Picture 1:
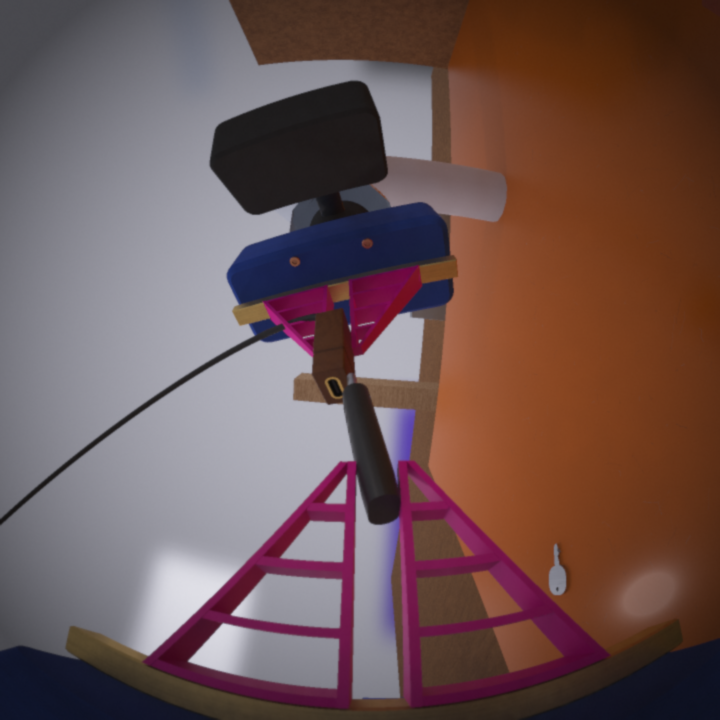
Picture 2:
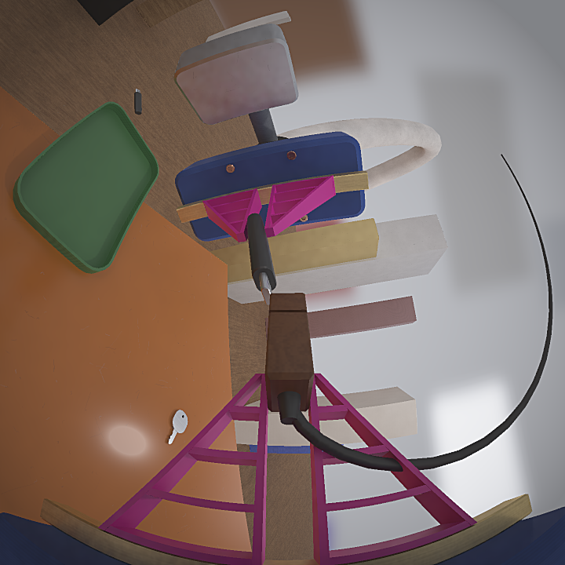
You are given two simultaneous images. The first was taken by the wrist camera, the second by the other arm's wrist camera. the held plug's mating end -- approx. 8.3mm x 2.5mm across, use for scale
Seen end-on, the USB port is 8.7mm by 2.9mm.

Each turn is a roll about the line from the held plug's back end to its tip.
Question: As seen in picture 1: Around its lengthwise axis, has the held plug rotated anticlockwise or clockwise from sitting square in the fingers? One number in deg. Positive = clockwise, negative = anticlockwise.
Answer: -1
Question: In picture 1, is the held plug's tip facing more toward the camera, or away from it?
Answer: Away
